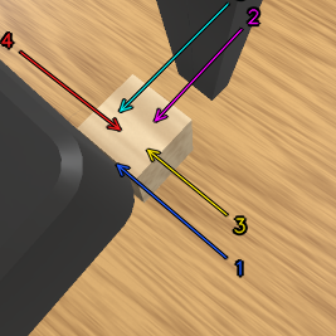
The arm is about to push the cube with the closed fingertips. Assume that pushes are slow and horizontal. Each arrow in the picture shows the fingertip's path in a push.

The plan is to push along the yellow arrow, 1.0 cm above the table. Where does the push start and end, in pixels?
From [226, 214] to [148, 150]

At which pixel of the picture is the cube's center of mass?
[138, 139]

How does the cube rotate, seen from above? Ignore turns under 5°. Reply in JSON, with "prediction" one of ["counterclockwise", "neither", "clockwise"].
{"prediction": "neither"}
